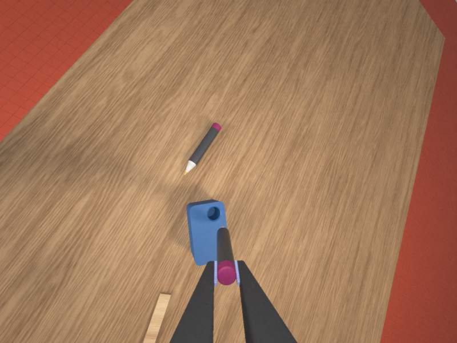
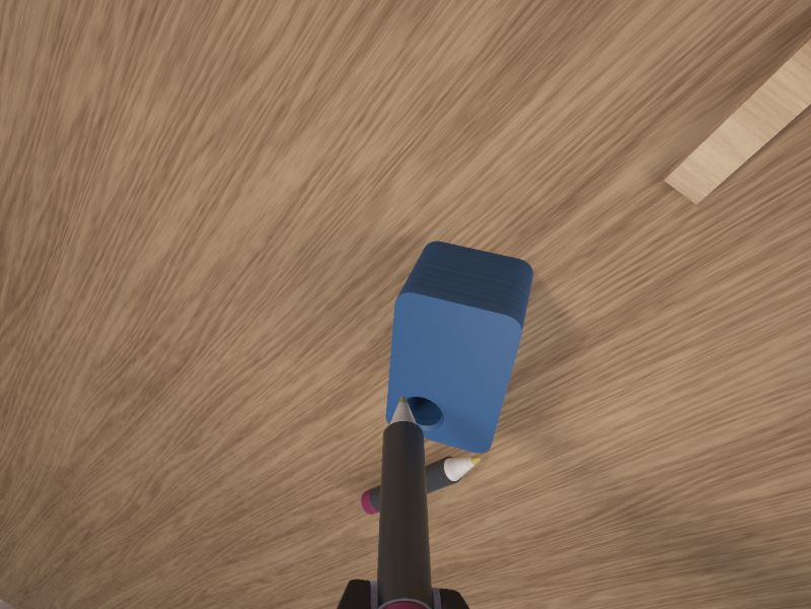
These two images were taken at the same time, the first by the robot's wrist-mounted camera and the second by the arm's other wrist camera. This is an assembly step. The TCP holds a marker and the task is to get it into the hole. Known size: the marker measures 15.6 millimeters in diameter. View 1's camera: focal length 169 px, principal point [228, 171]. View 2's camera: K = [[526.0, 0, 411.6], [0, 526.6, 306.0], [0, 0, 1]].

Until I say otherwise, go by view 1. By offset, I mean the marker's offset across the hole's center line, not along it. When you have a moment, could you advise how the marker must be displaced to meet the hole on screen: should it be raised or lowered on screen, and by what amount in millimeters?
Raised, 16 mm

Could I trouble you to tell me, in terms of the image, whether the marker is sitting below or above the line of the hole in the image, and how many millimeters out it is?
Below, 16 mm

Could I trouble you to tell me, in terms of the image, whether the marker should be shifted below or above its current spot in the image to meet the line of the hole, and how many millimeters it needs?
Above, 16 mm

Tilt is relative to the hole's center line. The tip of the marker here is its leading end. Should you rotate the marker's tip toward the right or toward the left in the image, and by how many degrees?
Toward the left, 16°

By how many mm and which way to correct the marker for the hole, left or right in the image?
9 mm left

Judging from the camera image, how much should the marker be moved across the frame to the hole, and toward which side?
9 mm toward the left

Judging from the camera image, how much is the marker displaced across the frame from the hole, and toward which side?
9 mm toward the right

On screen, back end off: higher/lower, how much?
Lower, 9°

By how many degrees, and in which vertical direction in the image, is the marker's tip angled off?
9° up
